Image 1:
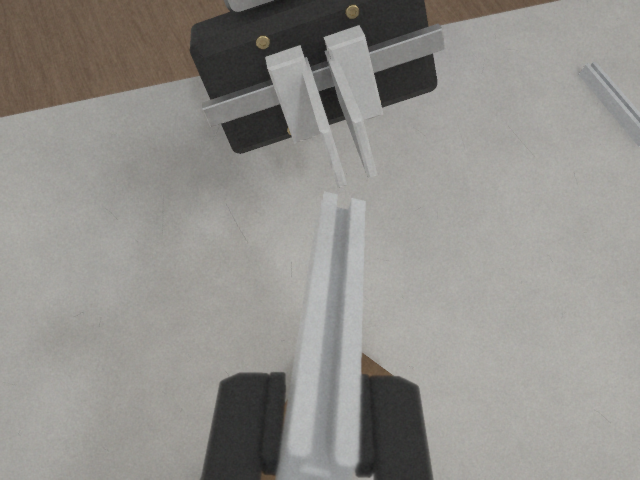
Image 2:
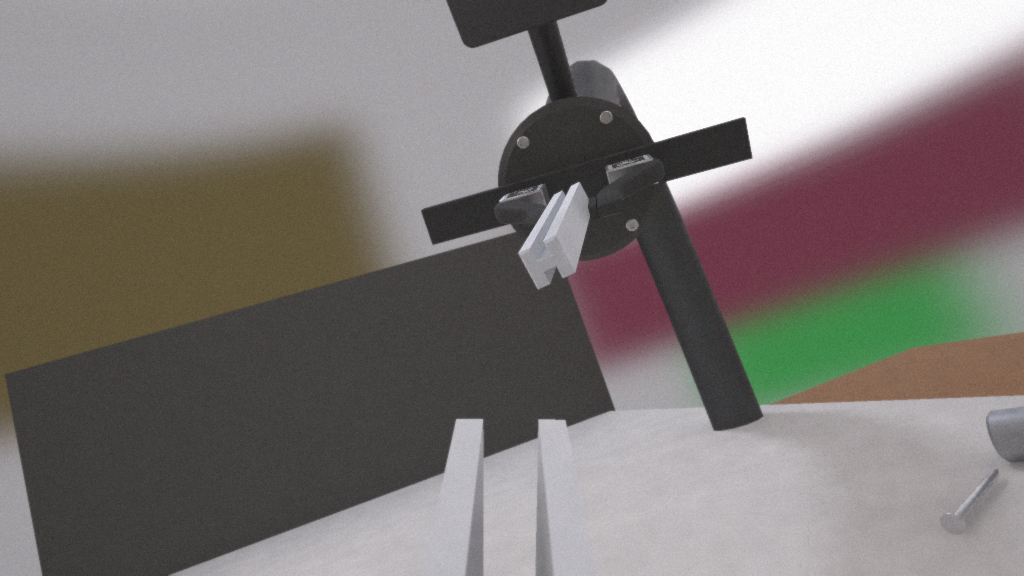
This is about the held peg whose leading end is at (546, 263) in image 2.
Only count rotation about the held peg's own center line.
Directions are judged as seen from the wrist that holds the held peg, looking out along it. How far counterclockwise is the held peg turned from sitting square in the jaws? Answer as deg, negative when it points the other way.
-12
